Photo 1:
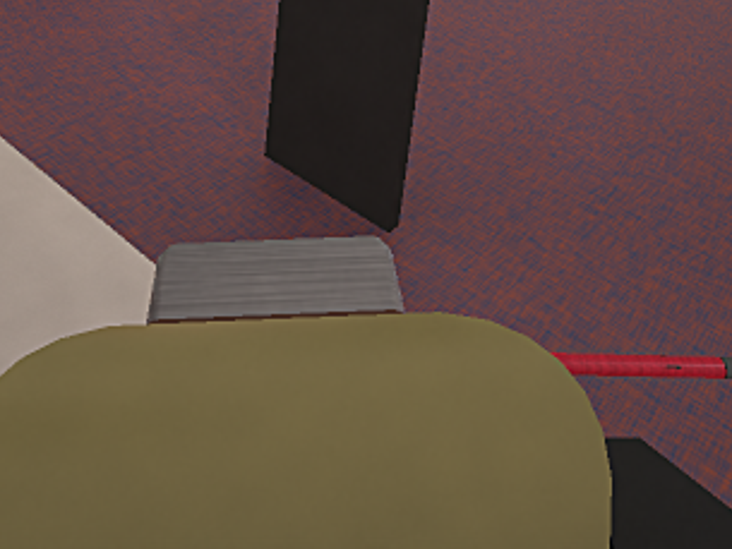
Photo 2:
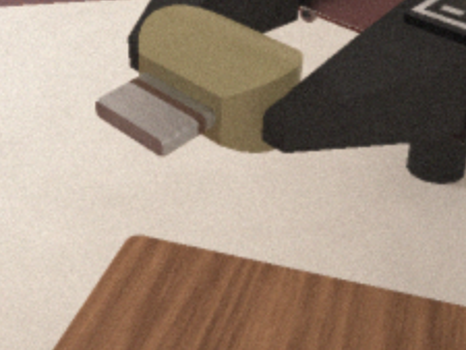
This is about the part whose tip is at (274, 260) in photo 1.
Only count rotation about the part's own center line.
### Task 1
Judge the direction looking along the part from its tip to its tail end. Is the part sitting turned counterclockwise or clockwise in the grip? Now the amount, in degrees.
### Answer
1° clockwise
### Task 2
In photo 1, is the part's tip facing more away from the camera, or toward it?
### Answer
away
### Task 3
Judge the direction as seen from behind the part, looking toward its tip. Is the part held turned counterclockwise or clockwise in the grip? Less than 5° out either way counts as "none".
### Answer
none
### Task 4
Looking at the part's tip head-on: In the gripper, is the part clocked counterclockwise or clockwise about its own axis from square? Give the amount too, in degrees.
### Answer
1° clockwise
